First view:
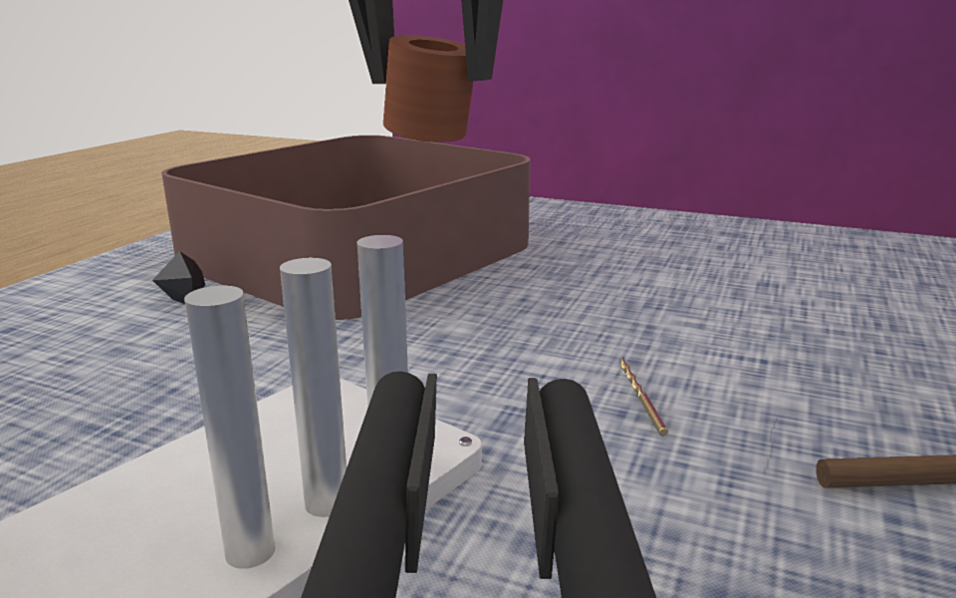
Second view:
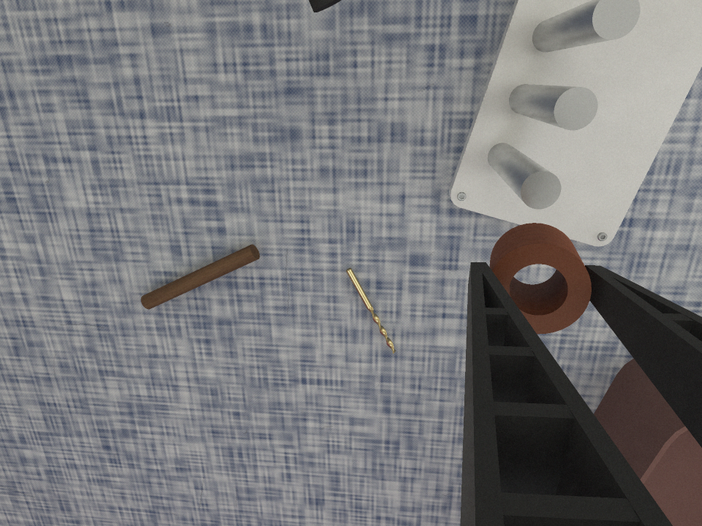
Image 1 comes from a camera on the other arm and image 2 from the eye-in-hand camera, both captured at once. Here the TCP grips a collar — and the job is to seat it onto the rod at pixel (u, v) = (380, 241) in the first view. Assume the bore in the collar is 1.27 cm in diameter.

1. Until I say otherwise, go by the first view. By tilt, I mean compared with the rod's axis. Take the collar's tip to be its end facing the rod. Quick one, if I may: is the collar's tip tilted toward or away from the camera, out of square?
Away

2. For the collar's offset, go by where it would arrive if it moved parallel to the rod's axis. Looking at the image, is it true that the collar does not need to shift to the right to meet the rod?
Yes

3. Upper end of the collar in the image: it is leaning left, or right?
right

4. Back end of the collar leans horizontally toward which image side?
Right

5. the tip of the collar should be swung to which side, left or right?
right

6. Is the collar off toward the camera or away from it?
away

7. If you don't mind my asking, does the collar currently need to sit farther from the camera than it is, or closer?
closer

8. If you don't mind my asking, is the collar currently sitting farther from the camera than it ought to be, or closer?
farther
